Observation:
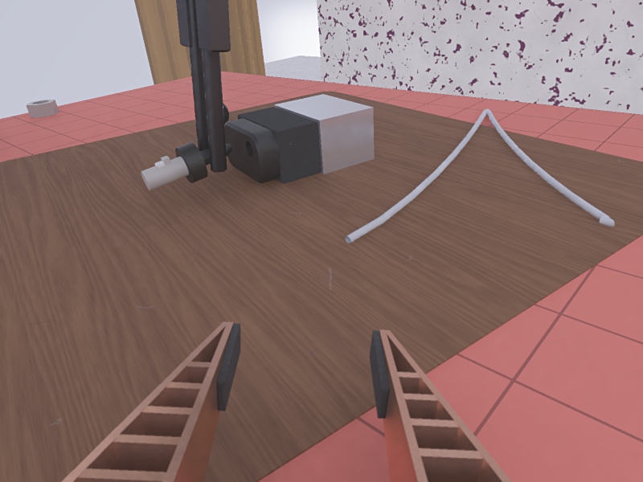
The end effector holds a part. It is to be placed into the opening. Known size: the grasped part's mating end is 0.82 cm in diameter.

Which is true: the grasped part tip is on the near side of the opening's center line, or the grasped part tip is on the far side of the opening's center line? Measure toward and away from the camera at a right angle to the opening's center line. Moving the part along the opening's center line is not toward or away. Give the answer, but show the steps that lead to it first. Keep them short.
Tip at x=230, y=147, opening at x=249, y=148
Gap along the axis ≈ 9.3 mm
Pushed straight in, it lands at x=244, y=143
Its miss has a component of 3.0 px to the far side
Scale that way ≈ 0.6 px/mm
Offset = 3.0 / 0.6 = 5.0 mm
=> far side

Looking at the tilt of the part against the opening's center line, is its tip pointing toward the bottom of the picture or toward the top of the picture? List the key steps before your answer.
Tip at x=230, y=147
50 mm back along its center line: x=152, y=178
If it were straight, that would be at x=148, y=167
The difference has a component of 11.5 px toward the bottom of the picture
At about 1.82 px/mm, that's 11.5 / 1.82 = 6.3 mm
Its back end leans asin(6.3 / 50) = 7° that way, so its tip points toward the top of the picture
=> up

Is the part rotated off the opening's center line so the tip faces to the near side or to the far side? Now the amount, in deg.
near side, 2°

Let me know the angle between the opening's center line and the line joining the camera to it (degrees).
68°

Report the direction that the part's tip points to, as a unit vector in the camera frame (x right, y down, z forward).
[0.82, -0.43, 0.39]

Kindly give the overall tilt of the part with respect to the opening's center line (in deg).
7°
